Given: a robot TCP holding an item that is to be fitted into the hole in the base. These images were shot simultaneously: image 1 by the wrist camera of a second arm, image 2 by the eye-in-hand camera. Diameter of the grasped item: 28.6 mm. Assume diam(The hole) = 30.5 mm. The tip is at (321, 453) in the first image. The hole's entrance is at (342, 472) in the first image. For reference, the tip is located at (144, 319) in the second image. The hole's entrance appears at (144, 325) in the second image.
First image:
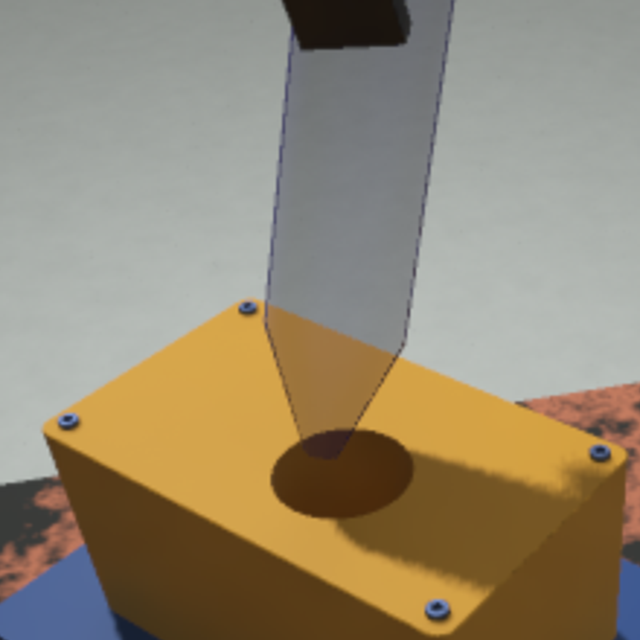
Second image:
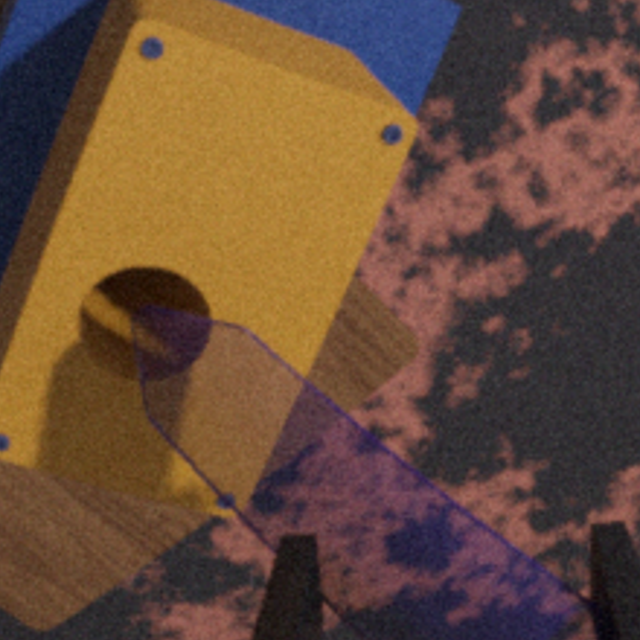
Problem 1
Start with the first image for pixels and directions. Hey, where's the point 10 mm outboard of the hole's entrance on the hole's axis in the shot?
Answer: (336, 434)

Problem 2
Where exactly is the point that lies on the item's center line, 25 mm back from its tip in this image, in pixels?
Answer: (335, 335)

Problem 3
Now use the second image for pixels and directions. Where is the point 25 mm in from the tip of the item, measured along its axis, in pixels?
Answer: (203, 379)

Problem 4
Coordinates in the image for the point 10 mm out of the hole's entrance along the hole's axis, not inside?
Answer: (148, 346)

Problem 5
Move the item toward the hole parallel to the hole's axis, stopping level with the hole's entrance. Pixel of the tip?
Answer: (142, 309)

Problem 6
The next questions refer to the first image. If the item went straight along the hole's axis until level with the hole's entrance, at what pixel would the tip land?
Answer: (324, 470)

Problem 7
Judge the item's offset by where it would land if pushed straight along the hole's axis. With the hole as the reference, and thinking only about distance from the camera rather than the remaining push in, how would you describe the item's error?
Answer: Further from the camera than the target

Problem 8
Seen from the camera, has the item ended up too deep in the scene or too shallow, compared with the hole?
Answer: Too deep

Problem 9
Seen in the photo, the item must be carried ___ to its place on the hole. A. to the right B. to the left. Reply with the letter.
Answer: A

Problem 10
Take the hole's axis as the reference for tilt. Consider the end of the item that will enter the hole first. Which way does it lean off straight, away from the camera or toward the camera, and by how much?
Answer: Toward the camera, 19°

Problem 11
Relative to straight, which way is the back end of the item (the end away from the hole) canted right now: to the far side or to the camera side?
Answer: Far side

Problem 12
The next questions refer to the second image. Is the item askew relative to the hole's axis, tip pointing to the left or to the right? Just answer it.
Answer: Left

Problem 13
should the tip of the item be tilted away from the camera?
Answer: yes

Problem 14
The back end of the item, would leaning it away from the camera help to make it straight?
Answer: No
